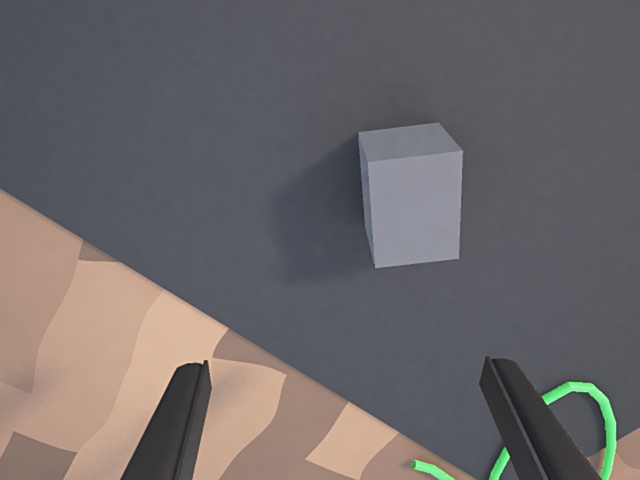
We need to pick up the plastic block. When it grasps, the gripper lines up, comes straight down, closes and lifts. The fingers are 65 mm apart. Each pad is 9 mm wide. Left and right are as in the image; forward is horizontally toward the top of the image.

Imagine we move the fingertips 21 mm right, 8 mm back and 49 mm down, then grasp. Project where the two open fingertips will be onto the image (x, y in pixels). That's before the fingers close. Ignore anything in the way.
[299, 282] and [491, 280]

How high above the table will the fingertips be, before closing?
12 mm

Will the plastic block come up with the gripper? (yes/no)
no
